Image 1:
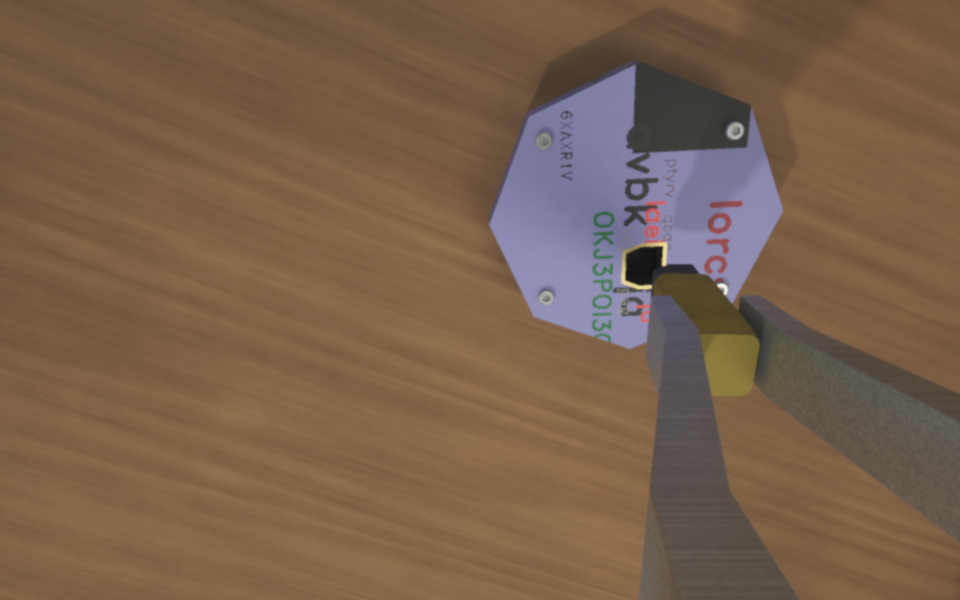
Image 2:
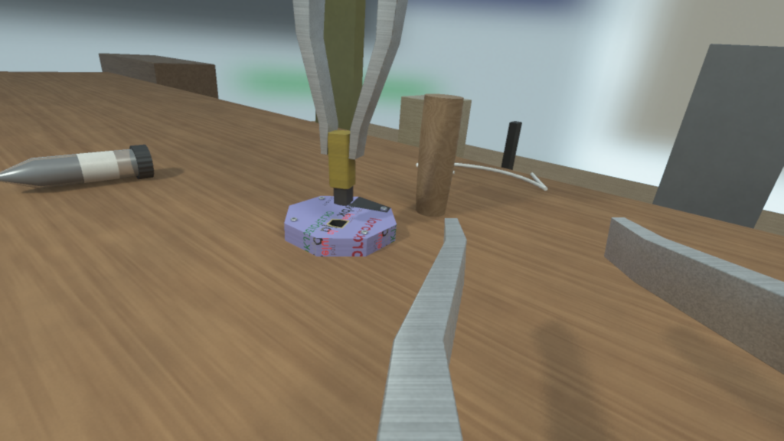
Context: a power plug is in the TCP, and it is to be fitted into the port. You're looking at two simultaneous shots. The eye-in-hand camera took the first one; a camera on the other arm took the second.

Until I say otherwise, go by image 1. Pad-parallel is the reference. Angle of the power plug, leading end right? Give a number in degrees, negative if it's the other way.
4
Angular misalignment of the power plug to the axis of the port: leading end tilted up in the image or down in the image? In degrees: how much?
0°
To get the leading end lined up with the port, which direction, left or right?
Left
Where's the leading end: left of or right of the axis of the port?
Right
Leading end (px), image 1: [670, 283]
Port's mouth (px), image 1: [643, 266]
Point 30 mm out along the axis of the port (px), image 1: [668, 302]
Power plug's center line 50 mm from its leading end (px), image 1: [720, 364]
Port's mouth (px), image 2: [337, 223]
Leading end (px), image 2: [343, 202]
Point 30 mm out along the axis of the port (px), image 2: [338, 184]
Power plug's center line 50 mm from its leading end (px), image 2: [341, 133]
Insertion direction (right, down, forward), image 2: [-0.07, 0.91, 0.40]
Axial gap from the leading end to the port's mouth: 17 mm
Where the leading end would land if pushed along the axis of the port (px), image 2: [342, 223]
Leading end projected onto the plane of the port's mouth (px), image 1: [656, 265]
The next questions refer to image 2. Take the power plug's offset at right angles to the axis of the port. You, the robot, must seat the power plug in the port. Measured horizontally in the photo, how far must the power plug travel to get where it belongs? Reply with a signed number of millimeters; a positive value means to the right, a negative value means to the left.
-4 mm
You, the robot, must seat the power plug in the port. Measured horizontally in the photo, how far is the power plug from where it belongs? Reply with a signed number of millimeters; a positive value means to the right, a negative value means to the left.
+4 mm
